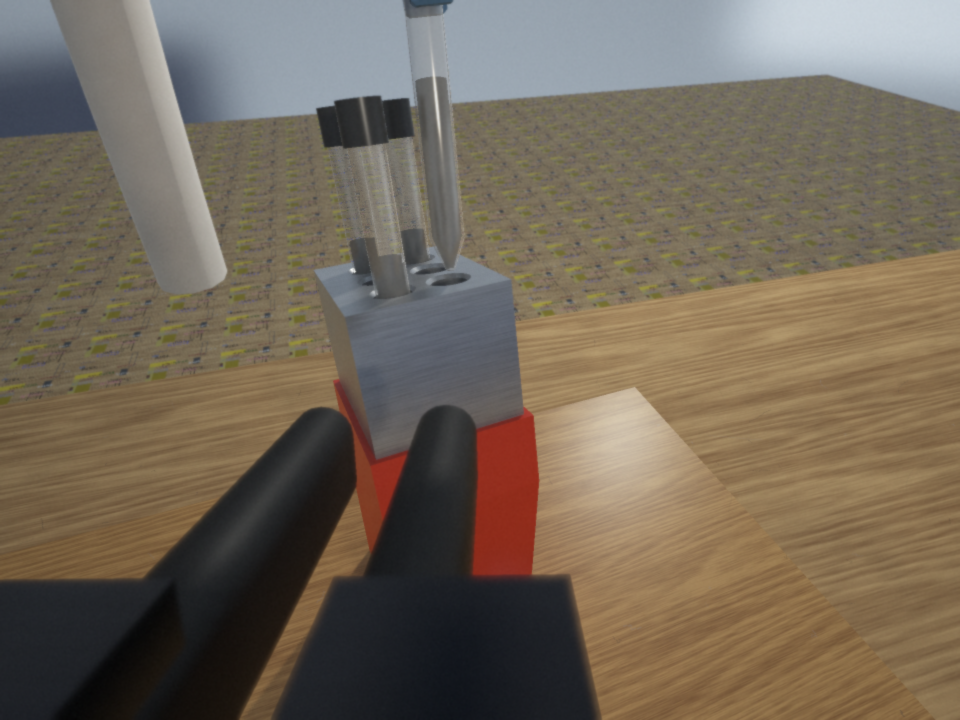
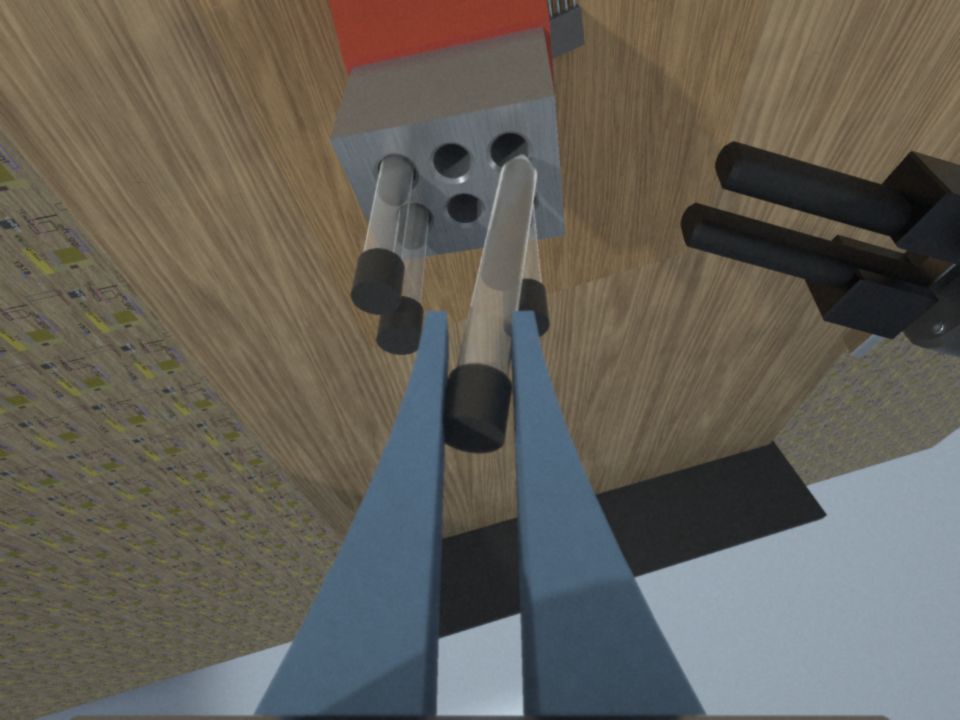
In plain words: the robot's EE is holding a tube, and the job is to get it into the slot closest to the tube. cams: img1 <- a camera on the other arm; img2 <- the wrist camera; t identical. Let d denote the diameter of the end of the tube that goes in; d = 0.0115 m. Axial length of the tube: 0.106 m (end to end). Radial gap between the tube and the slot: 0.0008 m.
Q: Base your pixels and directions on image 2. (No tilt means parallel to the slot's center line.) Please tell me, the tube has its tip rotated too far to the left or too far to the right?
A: Too far to the right.

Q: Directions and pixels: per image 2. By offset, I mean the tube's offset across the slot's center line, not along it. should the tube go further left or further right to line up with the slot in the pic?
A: further left

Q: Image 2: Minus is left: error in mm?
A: 3.9 mm

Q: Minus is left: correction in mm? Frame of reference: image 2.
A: -3.9 mm

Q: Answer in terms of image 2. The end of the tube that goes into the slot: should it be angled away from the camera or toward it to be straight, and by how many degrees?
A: Toward the camera, 4°

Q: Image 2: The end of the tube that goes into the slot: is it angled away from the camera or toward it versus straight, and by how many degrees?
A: Away from the camera, 4°

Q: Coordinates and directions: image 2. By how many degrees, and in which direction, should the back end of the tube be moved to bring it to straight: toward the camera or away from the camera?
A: 4°, away from the camera
